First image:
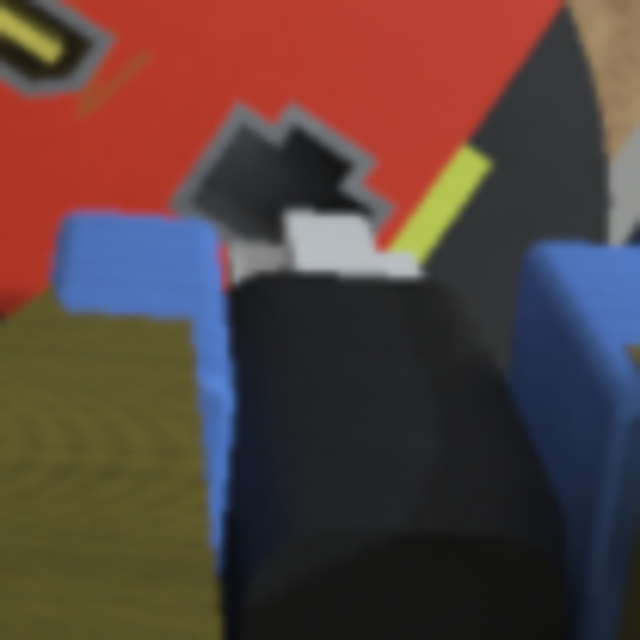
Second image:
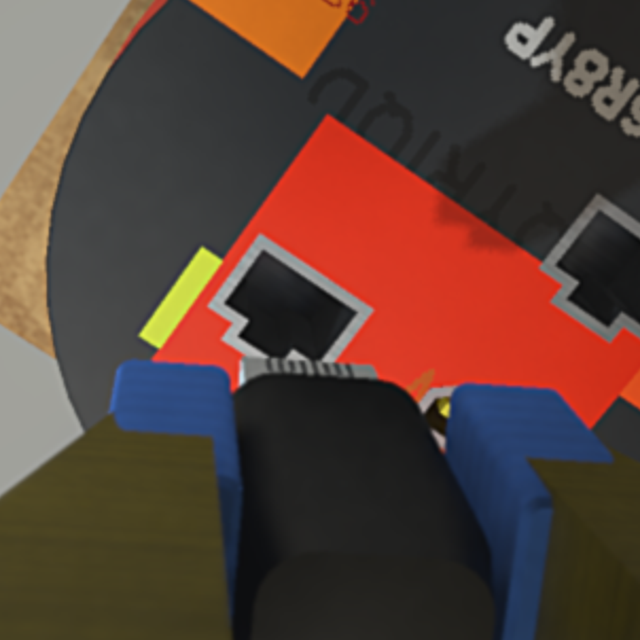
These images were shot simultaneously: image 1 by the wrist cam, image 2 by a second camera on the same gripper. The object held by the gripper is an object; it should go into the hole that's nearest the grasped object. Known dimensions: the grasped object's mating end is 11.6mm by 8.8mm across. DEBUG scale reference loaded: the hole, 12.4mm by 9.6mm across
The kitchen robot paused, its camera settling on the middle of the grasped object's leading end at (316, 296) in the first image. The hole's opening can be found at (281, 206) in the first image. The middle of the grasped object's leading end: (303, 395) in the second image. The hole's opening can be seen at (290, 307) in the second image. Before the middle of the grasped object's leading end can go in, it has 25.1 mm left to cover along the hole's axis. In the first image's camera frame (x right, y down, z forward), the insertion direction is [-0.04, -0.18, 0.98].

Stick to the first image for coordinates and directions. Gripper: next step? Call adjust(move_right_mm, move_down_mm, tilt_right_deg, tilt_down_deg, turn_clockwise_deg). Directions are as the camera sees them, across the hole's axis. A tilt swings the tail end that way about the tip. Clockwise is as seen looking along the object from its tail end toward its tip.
adjust(0.0, 0.0, 2, -4, 30)
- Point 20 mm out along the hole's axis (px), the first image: (308, 274)
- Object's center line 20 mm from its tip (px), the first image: (345, 418)
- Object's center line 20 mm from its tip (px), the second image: (325, 480)
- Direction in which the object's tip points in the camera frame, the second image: [-0.01, -0.24, 0.97]
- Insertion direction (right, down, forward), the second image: [0.02, -0.30, 0.96]
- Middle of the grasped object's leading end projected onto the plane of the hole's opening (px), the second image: (290, 307)
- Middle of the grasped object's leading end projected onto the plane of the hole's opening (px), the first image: (281, 207)
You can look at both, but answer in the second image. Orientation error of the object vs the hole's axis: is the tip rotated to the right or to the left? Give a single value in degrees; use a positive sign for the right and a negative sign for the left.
-2
